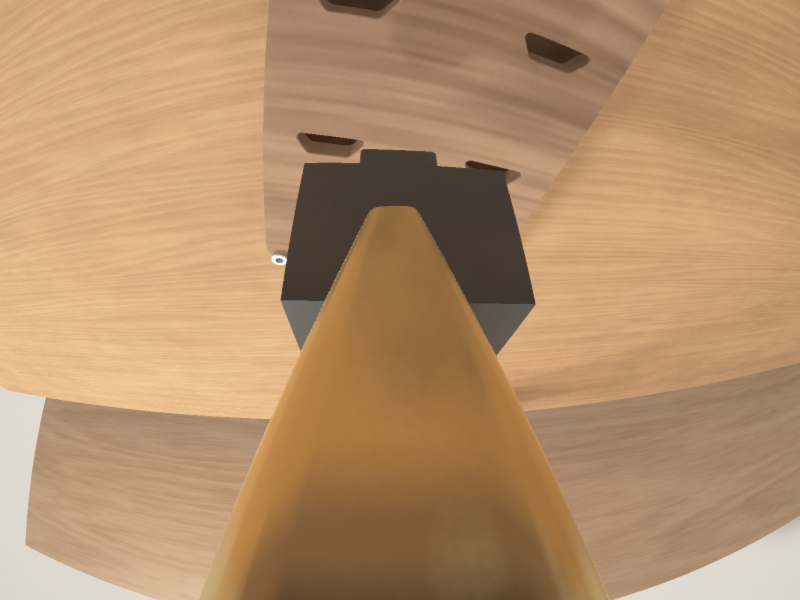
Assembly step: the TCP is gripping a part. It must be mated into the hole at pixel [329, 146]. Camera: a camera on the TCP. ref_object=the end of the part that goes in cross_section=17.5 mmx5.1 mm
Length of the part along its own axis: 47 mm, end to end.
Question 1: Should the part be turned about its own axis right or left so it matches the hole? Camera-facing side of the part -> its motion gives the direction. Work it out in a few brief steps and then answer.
Across its leading end, its midline runs from (363, 156) to (431, 159)
Matched to the hole, that would run from (364, 152) to (430, 163)
So it's rolled about 9° left
Answer: right
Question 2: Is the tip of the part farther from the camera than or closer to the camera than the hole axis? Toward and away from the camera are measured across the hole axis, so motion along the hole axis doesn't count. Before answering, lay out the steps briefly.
Leading end at (397, 157), hole at (329, 146)
Gap along the axis ≈ 19.3 mm
Pushed straight in, it lands at (396, 114)
Its miss has a component of 35.3 px closer to the camera
Scale that way ≈ 2.86 px/mm
Offset = 35.3 / 2.86 = 12.3 mm
Answer: closer
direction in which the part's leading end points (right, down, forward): [-0.02, -0.87, 0.49]
